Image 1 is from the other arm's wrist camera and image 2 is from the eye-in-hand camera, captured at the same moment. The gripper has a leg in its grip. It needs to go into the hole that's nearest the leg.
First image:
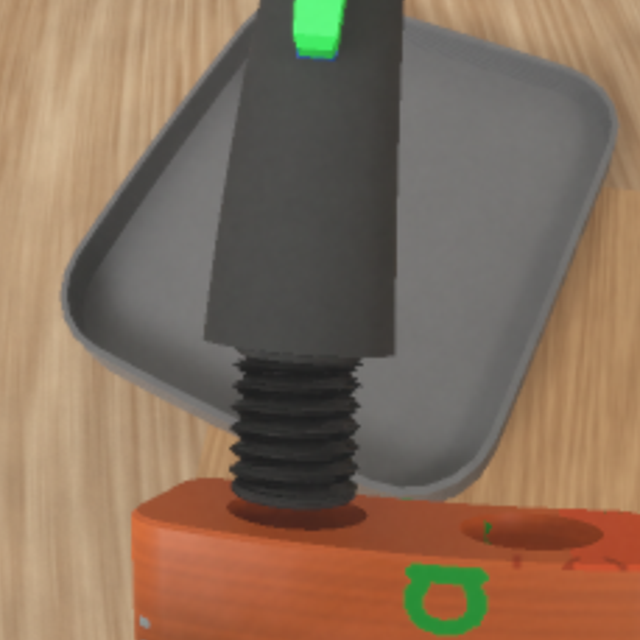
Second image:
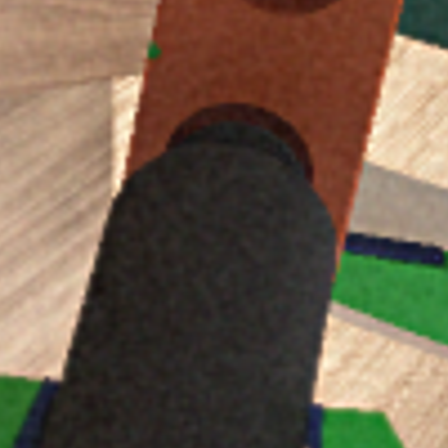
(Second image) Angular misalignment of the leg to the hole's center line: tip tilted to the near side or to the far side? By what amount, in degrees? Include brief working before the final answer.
Tip at (235, 182)
50 mm back along its center line: (183, 408)
If it were straight, that would be at (182, 408)
The difference has a component of 0.3 px to the far side
At about 10.09 px/mm, that's 0.3 / 10.09 = 0.0 mm
Its tail end leans asin(0.0 / 50) = 0° that way
Answer: 0 deg
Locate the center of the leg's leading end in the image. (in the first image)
(292, 494)
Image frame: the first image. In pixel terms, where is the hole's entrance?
(296, 510)
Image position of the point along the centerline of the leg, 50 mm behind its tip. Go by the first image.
(322, 86)
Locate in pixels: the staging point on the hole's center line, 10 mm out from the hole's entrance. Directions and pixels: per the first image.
(299, 431)
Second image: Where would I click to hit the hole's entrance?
(237, 171)
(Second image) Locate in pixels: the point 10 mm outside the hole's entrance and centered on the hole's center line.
(229, 204)
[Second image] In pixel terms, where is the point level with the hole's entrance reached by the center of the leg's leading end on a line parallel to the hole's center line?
(236, 176)
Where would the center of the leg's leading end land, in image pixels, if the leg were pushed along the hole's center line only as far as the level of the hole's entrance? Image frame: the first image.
(292, 510)
